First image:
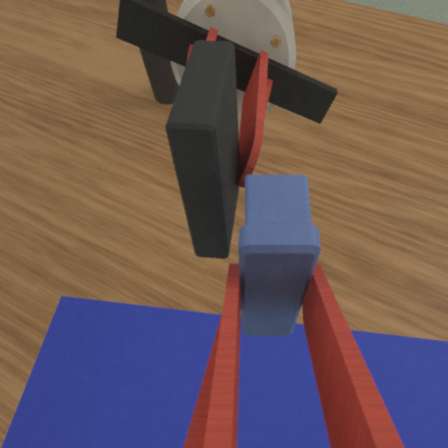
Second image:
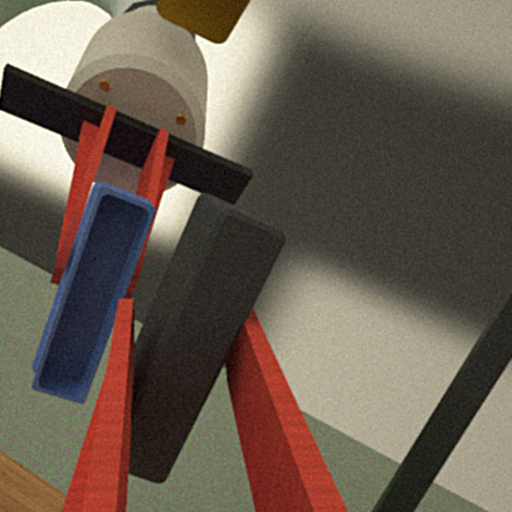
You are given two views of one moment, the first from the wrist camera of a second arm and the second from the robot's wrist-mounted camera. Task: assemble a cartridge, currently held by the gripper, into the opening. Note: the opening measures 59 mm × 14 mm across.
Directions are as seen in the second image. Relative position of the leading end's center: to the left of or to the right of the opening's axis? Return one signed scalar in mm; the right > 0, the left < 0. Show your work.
Leading end at (178, 300), opening at (91, 301)
Gap along the axis ≈ 6.2 mm
Pushed straight in, it lands at (174, 295)
Its miss has a component of 83.0 px to the right
Scale that way ≈ 3.48 px/mm
Offset = 83.0 / 3.48 = 23.9 mm
=> 23.9
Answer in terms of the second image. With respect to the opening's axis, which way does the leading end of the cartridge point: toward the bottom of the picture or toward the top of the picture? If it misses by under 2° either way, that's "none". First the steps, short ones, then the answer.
Leading end at (178, 300)
30 mm back along its center line: (185, 338)
If it were straight, that would be at (203, 330)
The difference has a component of 6.9 px toward the bottom of the picture
At about 4.37 px/mm, that's 6.9 / 4.37 = 1.6 mm
Its tail end leans asin(1.6 / 30) = 3° that way, so its leading end points toward the top of the picture
=> up
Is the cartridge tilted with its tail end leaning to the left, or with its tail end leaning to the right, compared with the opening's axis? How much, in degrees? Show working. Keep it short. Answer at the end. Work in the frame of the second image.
Leading end at (178, 300)
30 mm back along its center line: (185, 338)
If it were straight, that would be at (203, 330)
The difference has a component of 17.0 px to the left
At about 4.46 px/mm, that's 17.0 / 4.46 = 3.8 mm
Its tail end leans asin(3.8 / 30) = 7° that way, so its leading end points to the right
=> 7° left
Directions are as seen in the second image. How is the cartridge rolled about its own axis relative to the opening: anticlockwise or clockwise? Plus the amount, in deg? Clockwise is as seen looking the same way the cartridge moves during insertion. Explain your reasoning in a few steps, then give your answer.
Across its leading end, its midline runs from (159, 293) to (196, 308)
Matched to the opening, that would run from (159, 293) to (197, 307)
So it's rolled about 1° clockwise
=> 1° clockwise
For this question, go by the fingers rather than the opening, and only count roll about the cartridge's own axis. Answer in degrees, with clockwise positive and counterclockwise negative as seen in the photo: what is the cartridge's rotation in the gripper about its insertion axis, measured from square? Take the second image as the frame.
+22°
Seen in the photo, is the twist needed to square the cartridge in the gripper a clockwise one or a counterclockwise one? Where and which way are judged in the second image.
It's a counterclockwise twist.
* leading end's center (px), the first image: (202, 206)
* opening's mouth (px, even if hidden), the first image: (270, 239)
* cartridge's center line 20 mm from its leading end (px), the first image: (212, 164)
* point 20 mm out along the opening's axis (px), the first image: (268, 192)
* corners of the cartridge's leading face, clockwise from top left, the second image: (201, 195), (241, 212), (158, 392), (122, 379)
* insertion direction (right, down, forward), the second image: [-0.14, -0.28, 0.95]
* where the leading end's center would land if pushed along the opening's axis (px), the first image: (201, 222)
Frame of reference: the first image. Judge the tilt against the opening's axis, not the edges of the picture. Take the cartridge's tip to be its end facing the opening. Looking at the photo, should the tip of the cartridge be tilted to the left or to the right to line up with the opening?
To the right.
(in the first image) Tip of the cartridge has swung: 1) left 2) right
1
